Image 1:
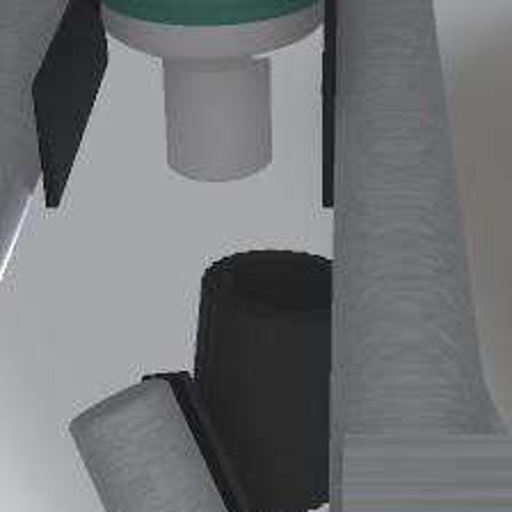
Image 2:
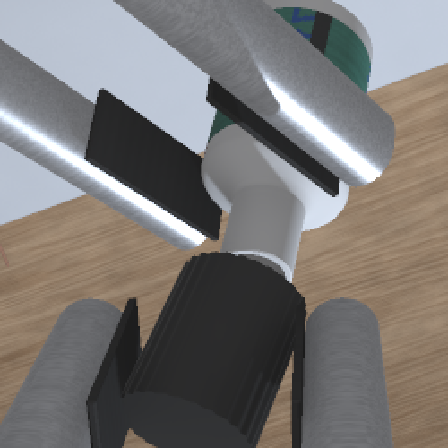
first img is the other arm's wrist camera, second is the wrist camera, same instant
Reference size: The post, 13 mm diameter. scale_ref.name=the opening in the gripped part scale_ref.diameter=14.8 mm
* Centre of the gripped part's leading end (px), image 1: [286, 283]
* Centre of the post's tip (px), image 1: [220, 159]
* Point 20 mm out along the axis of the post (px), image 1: [224, 298]
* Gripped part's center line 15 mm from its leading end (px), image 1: [274, 395]
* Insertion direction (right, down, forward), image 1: [0.00, -0.95, -0.31]
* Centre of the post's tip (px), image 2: [254, 272]
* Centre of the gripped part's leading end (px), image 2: [243, 294]
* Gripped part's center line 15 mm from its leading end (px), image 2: [209, 375]
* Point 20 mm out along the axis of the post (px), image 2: [231, 374]
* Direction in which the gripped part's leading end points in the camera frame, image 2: [0.30, -0.80, 0.52]
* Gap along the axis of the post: 0.012 m
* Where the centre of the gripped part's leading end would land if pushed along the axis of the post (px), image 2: [258, 230]
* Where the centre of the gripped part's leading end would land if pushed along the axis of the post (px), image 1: [284, 191]
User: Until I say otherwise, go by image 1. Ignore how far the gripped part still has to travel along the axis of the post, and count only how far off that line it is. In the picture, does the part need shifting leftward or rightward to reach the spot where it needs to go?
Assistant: It needs shifting leftward.
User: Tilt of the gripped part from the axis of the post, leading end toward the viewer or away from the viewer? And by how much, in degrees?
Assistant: 6° away
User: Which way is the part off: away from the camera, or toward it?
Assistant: toward
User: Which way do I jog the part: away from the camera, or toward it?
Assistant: away
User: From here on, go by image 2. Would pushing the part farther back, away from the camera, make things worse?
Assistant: No
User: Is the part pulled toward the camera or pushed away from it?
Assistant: pulled
